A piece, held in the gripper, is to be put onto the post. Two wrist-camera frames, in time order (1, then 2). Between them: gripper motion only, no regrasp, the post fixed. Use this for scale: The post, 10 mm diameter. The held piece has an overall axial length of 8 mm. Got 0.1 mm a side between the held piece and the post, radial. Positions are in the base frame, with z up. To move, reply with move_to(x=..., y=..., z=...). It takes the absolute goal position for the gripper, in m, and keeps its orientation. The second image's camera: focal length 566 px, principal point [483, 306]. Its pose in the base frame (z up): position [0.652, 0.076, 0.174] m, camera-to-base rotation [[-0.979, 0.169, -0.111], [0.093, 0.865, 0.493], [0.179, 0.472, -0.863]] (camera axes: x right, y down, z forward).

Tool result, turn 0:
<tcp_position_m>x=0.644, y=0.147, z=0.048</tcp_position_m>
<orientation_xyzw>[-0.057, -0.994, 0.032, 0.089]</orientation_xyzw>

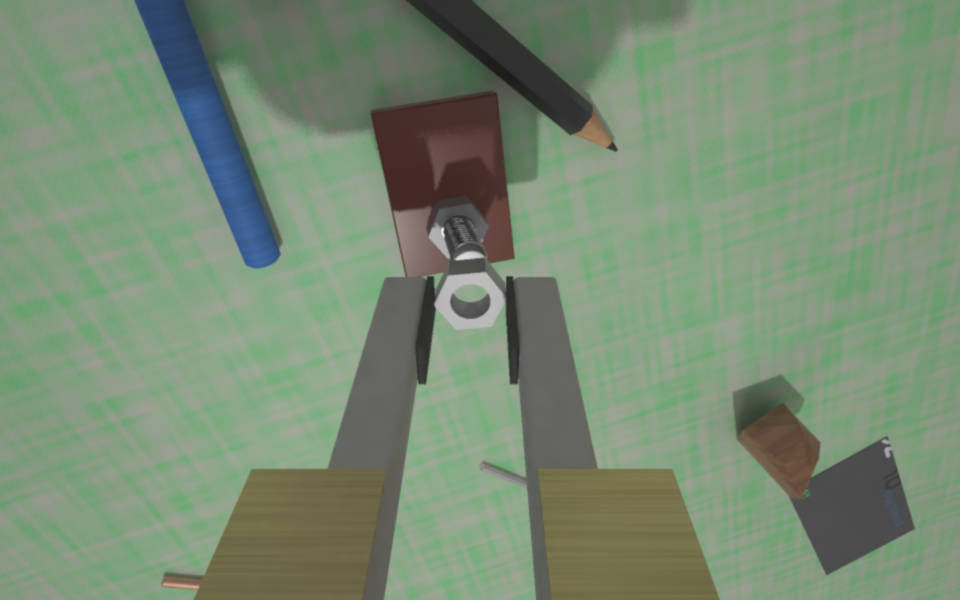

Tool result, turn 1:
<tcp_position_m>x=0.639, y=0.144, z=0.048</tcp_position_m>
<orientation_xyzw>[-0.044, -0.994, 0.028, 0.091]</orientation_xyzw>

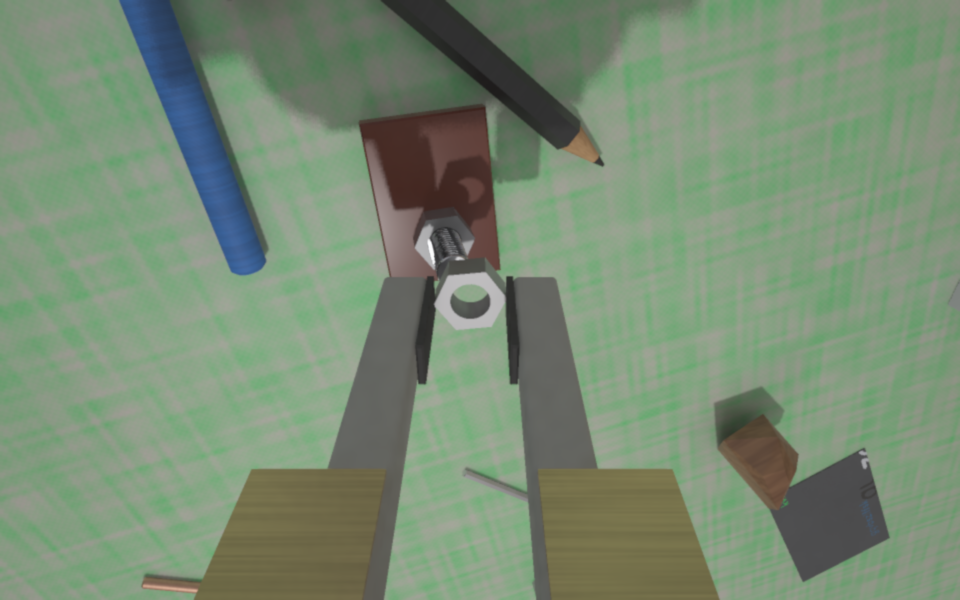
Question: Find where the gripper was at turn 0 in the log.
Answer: x=0.644, y=0.147, z=0.048
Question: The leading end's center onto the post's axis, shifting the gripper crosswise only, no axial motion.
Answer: move_to(x=0.642, y=0.142, z=0.048)
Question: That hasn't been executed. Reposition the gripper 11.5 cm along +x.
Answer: move_to(x=0.754, y=0.144, z=0.048)
